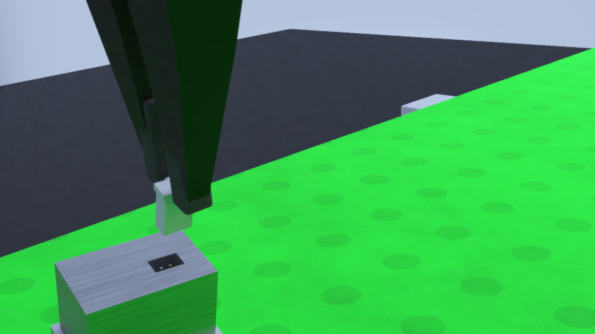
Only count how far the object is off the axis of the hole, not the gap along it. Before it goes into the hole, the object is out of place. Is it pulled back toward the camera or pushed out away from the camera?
Pulled back

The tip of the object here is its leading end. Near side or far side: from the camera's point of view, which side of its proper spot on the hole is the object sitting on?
Near side

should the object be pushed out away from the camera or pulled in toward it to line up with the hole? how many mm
pushed out away from the camera, 5.0 mm

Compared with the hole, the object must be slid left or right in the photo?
Left

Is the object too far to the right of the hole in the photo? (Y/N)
Y

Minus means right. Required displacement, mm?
2.1 mm

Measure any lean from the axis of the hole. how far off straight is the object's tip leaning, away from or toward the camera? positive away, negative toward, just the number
+7°
